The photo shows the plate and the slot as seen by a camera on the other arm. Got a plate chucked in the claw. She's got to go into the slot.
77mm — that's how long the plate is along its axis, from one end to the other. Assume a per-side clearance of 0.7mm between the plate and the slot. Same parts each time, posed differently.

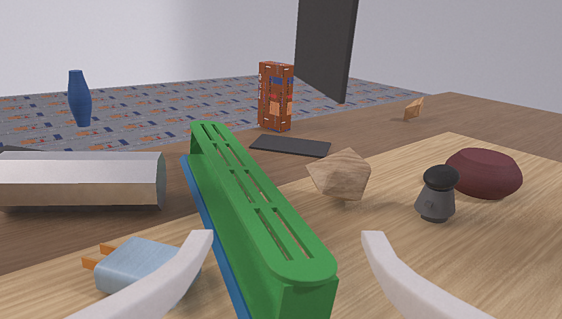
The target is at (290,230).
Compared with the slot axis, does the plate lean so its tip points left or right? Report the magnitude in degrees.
right, 4 deg

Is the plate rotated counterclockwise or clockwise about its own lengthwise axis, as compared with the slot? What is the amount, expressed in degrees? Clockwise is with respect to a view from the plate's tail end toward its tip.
0 deg

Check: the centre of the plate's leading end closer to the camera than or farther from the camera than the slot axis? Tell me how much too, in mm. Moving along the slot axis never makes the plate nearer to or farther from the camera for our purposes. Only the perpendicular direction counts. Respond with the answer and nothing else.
0.0 mm

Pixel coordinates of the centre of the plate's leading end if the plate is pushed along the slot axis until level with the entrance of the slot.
(290,230)

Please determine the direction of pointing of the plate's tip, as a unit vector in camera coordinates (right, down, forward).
[-0.06, 0.90, 0.44]

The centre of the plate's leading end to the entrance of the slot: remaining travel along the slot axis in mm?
68.5 mm

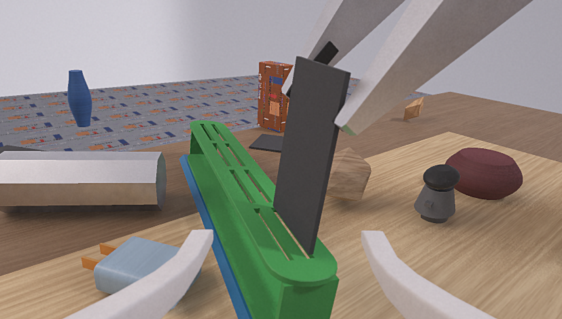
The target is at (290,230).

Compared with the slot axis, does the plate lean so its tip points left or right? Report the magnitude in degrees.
0 deg

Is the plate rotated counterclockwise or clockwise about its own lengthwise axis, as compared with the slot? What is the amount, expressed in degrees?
0 deg

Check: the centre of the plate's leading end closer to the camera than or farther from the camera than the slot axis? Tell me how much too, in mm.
0.0 mm

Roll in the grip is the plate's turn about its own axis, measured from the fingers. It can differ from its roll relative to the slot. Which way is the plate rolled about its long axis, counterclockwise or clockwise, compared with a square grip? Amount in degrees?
0 deg

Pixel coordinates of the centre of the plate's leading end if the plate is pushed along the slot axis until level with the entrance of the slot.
(290,230)

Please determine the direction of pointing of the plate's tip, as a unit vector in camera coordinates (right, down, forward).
[-0.14, 0.93, 0.34]

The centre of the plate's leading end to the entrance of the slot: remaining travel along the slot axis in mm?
1.3 mm

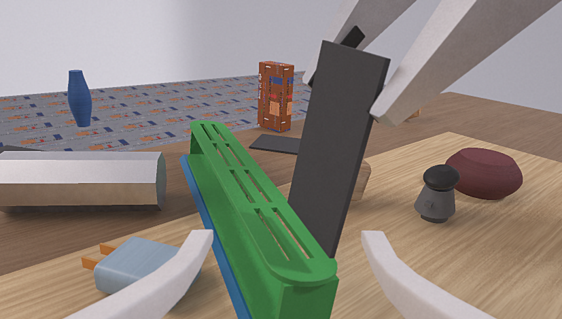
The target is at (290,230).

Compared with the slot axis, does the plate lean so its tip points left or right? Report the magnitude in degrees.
left, 2 deg

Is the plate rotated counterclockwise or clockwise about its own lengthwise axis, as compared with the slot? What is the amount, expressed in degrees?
0 deg

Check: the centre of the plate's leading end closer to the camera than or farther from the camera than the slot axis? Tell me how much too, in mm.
closer, 11.3 mm

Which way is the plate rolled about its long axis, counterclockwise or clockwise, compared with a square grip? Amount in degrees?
0 deg

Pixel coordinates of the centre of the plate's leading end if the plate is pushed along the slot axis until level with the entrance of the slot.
(304,245)

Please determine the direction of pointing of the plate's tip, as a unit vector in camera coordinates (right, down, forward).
[-0.18, 0.91, 0.36]

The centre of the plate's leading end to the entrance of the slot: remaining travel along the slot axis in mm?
9.5 mm

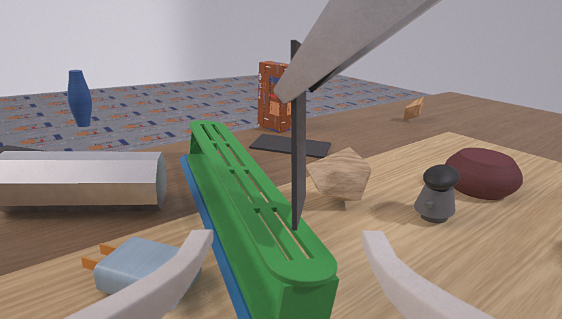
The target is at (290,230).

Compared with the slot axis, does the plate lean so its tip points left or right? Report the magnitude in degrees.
right, 10 deg

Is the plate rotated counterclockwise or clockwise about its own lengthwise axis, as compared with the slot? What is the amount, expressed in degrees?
clockwise, 30 deg

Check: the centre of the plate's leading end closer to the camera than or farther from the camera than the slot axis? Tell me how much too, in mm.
farther, 4.0 mm

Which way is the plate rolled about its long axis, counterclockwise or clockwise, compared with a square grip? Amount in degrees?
counterclockwise, 9 deg

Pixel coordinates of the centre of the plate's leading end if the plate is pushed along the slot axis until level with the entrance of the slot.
(296,227)

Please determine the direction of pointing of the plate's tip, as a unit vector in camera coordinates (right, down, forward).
[0.02, 0.97, 0.24]

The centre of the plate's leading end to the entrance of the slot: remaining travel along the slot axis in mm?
8.5 mm

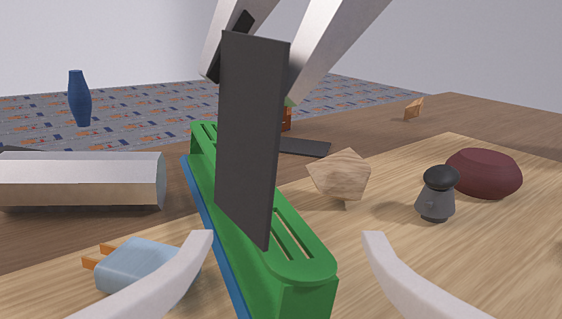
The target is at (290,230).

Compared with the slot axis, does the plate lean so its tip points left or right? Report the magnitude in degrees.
right, 2 deg

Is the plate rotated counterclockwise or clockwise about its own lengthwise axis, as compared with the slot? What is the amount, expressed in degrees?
counterclockwise, 13 deg

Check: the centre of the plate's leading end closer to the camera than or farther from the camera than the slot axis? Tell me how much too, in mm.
closer, 17.4 mm

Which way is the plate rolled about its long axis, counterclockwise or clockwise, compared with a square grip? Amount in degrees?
clockwise, 11 deg

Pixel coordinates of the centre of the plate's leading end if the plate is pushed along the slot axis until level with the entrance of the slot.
(236,242)

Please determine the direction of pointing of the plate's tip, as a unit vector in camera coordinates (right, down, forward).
[-0.10, 0.93, 0.36]

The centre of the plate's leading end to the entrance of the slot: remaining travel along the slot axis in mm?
8.7 mm

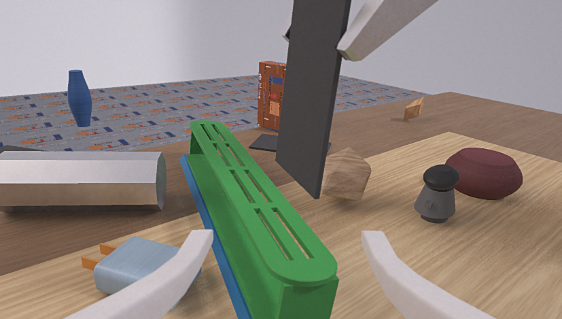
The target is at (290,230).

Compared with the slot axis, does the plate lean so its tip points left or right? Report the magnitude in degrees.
right, 2 deg

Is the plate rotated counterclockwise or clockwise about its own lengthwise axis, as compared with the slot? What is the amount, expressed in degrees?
0 deg

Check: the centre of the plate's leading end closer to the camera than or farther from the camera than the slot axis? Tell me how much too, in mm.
closer, 1.2 mm

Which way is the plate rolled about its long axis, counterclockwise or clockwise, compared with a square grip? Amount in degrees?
0 deg

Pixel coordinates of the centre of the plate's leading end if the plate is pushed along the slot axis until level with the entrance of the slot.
(285,230)

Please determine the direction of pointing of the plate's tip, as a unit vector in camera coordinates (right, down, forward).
[-0.11, 0.94, 0.33]

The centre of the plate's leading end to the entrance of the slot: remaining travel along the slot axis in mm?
27.4 mm

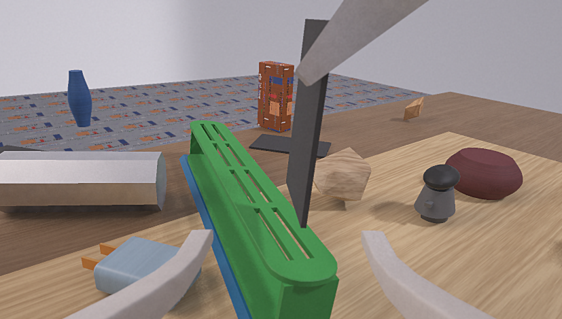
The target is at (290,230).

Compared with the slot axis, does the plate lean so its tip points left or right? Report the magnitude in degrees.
right, 2 deg

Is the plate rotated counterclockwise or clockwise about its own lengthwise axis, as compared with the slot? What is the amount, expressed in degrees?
clockwise, 15 deg

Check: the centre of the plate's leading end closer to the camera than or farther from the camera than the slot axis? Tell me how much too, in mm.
closer, 5.8 mm

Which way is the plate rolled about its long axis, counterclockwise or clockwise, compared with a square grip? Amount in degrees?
counterclockwise, 18 deg

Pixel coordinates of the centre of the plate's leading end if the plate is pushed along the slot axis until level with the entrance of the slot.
(288,236)

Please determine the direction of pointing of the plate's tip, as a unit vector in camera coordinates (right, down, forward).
[-0.10, 0.93, 0.35]

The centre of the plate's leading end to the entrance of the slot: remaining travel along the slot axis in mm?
17.5 mm

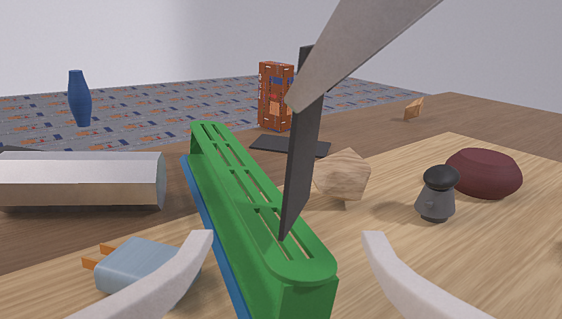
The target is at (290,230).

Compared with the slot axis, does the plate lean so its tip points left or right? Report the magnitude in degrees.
right, 3 deg

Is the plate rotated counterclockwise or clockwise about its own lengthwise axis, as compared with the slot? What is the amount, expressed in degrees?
clockwise, 39 deg

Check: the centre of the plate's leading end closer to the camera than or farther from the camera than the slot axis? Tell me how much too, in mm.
closer, 2.5 mm

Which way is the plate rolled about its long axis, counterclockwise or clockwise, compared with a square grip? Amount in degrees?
0 deg

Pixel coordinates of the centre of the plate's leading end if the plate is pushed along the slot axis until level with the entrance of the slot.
(292,233)

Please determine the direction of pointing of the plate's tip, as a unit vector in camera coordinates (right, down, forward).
[-0.10, 0.92, 0.37]

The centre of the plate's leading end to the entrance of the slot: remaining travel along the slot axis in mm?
8.7 mm
